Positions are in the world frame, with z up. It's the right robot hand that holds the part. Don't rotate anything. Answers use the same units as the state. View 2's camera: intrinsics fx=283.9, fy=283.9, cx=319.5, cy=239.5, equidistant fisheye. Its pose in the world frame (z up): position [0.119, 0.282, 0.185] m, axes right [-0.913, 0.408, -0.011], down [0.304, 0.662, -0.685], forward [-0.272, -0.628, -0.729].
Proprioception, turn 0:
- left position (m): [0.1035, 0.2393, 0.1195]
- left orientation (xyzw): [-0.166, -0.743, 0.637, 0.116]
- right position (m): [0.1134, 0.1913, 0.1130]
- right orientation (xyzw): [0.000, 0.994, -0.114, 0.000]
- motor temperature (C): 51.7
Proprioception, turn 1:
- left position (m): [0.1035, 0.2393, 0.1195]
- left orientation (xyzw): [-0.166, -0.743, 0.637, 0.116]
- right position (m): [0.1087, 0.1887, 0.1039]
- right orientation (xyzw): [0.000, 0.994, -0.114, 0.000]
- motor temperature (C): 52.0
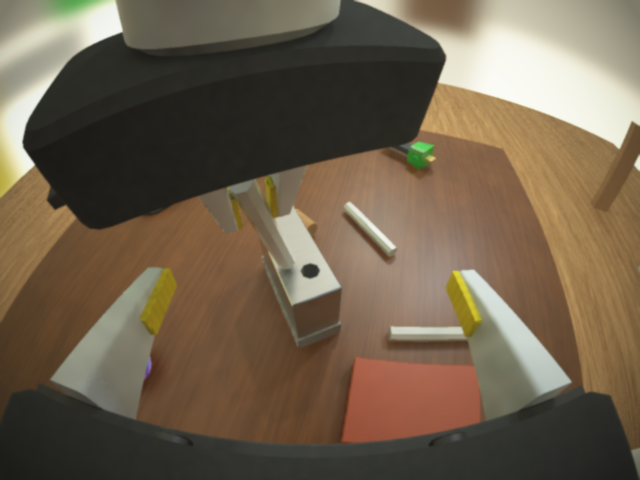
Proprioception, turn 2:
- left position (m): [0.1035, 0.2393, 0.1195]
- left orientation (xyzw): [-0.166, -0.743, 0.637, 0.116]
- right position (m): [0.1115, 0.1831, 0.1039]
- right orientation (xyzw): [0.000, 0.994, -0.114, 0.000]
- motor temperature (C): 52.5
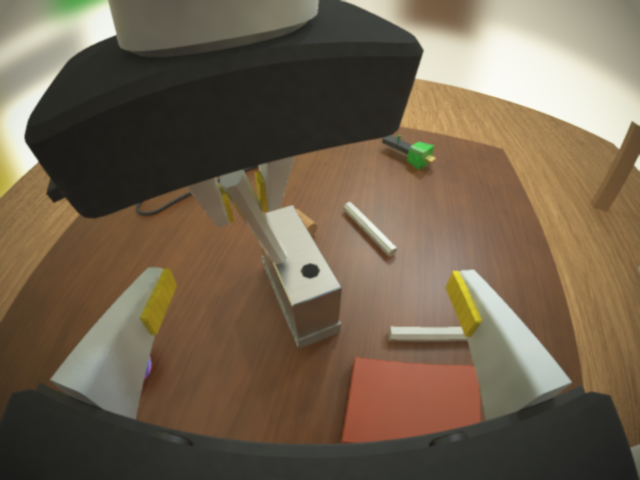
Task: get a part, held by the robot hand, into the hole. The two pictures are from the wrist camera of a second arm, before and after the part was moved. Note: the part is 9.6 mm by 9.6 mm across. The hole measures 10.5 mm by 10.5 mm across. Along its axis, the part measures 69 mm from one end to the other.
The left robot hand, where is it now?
[0.1035, 0.2393, 0.1195]
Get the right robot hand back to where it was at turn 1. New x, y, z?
[0.1087, 0.1887, 0.1039]
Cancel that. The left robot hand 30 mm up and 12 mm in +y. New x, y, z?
[0.1035, 0.2513, 0.1495]
